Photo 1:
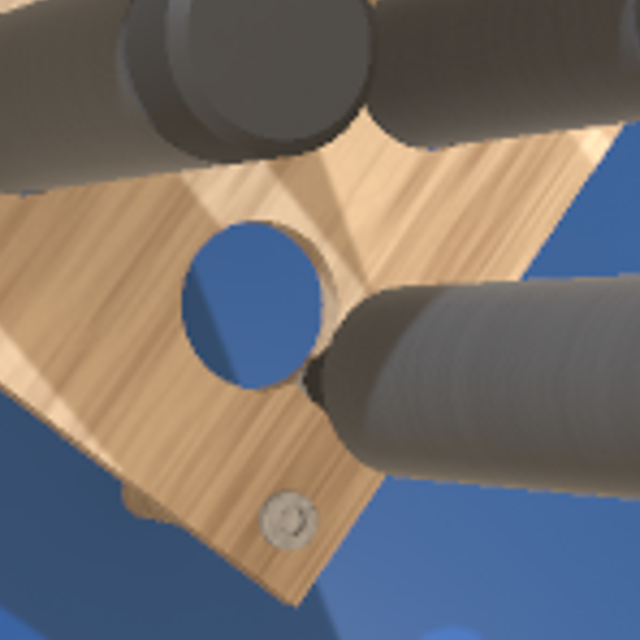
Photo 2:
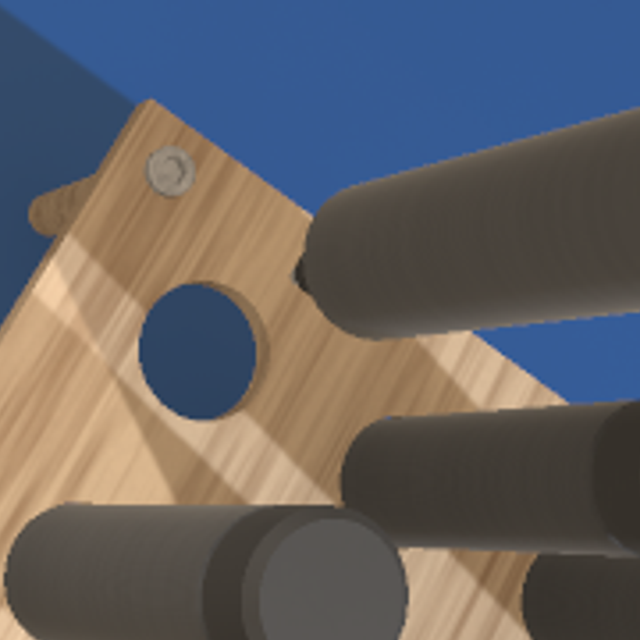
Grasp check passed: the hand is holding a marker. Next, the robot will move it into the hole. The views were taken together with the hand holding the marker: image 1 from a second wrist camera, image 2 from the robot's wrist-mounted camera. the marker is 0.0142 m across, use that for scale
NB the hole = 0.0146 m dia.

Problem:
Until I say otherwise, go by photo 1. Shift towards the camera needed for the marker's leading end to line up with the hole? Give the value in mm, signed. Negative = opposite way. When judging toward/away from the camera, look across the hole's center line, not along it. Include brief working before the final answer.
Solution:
Photo 1: leading end at [303, 380], hole at [261, 305]
Photo 2: leading end at [296, 277], hole at [205, 351]
Let g be the gap along the axis, d the offset away from photo 1's camera, and s the offset downward in photo 1
s ≈ 6.0 mm
In photo 1 it looks 3.2 mm out along the axis: 0.37 g + 0.93 d - 0.03 s = 3.2
In photo 2 it looks 9.8 mm out along the axis: 0.4 g - 0.91 d + 0.09 s = 9.8
Solving: g = 16.5 mm, d = -2.9 mm
=> -2.9
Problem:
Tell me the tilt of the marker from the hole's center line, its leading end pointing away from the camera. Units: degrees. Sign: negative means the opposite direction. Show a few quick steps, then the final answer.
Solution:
If it were straight, the marker would be seen about 23° from end-on
It's seen about 26° from end-on
Its rear end leans 26 - 23 = 3° away from the camera, so its leading end points towards the camera
=> -3
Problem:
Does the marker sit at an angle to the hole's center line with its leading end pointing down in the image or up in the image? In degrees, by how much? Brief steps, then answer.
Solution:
Leading end at [303, 380]
30 mm back along its center line: [489, 384]
If it were straight, that would be at [471, 391]
The difference has a component of 7.4 px up in the image
At about 14.41 px/mm, that's 7.4 / 14.41 = 0.5 mm
Its rear end leans asin(0.5 / 30) = 1° that way, so its leading end points down in the image
=> Down, 1°
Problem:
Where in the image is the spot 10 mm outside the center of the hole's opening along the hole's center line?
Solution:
[306, 305]
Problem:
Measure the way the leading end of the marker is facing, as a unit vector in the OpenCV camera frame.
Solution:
[-0.52, -0.10, 0.85]
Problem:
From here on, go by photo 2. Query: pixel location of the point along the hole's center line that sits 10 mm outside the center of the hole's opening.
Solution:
[245, 344]
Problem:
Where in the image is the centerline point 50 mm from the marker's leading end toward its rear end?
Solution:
[557, 227]
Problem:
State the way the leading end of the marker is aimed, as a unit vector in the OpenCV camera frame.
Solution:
[-0.50, 0.04, 0.87]
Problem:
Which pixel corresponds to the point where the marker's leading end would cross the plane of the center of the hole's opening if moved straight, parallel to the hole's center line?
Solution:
[227, 292]
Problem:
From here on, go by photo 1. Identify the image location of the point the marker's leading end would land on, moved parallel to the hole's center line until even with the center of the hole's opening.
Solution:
[228, 374]
